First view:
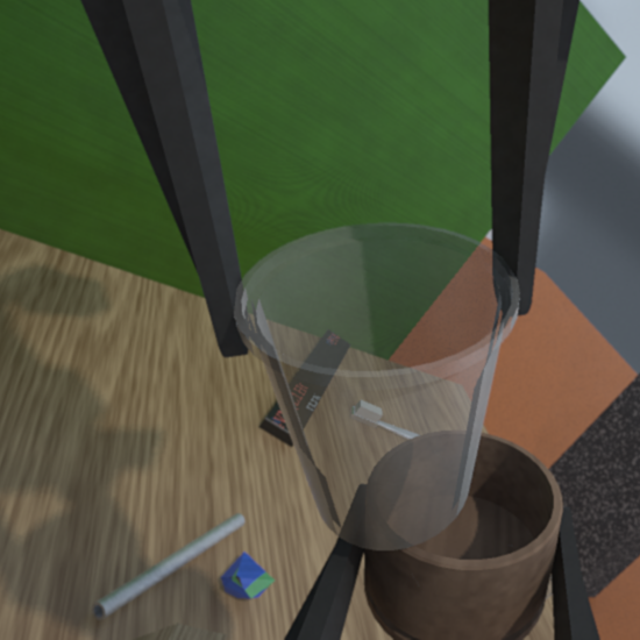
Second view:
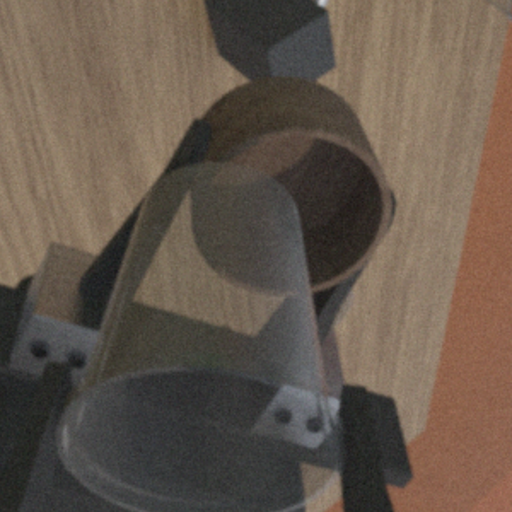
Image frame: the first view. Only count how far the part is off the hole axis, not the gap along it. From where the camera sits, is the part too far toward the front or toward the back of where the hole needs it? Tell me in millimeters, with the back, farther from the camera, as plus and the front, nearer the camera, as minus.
-2.6 mm
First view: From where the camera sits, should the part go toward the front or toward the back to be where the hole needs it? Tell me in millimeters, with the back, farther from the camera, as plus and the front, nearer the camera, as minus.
+2.6 mm
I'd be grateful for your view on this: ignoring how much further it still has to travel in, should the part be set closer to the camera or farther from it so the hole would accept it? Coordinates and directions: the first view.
farther
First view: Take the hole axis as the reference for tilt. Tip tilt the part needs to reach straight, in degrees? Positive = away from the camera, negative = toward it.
-12.6°
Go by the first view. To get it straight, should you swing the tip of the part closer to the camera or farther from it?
closer
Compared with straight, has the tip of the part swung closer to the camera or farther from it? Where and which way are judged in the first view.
farther
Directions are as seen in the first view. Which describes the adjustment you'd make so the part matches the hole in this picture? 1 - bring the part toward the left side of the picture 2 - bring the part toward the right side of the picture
2
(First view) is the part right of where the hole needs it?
no
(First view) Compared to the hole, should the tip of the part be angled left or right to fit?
Left.
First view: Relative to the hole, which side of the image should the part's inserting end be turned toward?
Left
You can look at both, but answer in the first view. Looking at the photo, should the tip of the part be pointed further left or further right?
It should be pointed further left.
